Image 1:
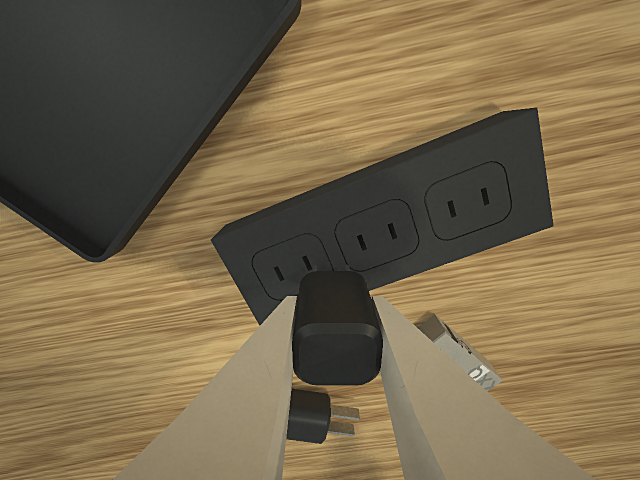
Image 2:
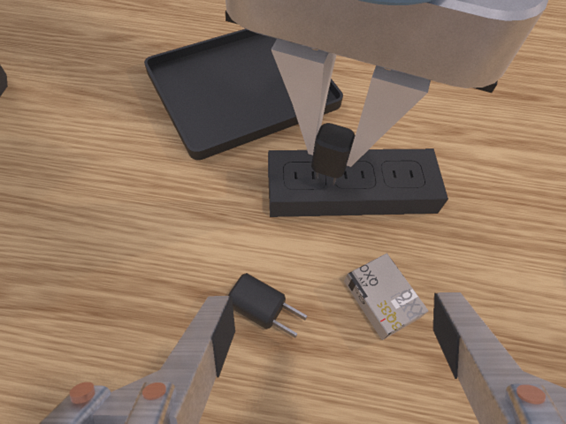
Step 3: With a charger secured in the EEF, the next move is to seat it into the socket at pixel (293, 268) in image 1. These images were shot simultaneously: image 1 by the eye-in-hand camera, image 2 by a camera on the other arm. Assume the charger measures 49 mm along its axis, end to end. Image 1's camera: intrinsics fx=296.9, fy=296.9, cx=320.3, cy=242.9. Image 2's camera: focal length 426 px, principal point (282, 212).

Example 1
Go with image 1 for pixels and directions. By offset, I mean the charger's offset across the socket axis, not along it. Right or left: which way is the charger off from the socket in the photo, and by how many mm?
Right, 15.5 mm

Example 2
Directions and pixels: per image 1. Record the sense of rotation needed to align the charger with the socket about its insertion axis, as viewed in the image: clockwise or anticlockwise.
anticlockwise
